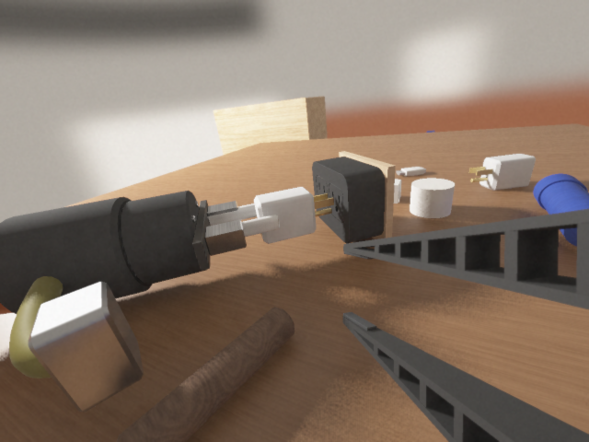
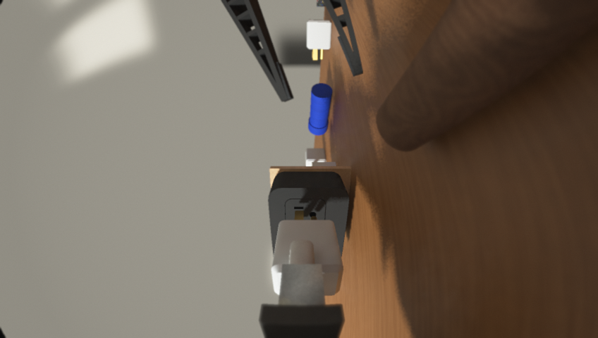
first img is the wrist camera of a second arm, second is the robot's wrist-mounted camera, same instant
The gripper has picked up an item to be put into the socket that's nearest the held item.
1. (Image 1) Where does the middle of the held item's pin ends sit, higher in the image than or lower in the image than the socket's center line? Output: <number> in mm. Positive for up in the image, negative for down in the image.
-0.4
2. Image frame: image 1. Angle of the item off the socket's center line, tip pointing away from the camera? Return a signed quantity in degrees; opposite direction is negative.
0.4
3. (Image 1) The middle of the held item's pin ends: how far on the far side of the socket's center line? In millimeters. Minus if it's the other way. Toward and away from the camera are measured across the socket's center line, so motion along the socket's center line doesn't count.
0.2
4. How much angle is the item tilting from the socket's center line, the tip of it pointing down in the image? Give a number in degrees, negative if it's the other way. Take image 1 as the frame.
0.0
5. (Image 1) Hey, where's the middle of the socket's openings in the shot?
(336, 202)
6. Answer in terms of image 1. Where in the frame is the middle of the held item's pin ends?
(331, 204)
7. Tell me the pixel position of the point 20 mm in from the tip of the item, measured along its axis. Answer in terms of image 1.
(309, 209)
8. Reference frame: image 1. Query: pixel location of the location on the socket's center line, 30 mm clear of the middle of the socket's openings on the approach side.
(304, 210)
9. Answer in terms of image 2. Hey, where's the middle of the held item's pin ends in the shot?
(306, 218)
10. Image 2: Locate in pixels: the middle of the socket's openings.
(305, 214)
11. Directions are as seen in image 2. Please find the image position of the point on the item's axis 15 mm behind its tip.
(306, 229)
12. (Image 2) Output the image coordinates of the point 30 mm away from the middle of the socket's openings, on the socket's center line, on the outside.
(305, 239)
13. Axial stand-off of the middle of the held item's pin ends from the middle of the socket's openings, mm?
4.9 mm
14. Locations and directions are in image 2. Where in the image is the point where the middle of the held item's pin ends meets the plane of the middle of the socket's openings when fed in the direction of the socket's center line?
(305, 214)
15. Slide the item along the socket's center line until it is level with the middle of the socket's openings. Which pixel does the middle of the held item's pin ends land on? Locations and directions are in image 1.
(336, 203)
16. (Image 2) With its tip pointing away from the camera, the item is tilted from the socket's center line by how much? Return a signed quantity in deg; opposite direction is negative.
0.4
